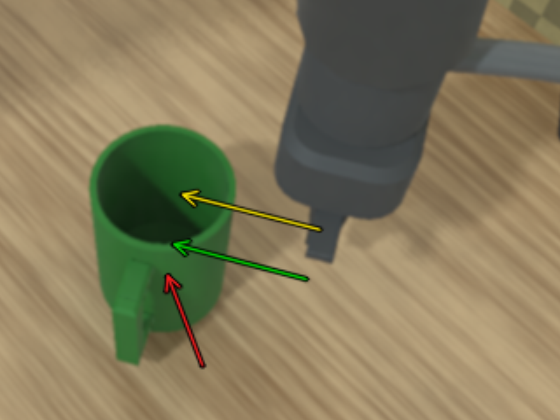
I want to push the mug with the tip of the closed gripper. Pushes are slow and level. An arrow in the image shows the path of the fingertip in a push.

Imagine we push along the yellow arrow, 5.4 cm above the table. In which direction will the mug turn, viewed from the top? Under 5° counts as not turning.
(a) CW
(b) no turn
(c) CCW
c
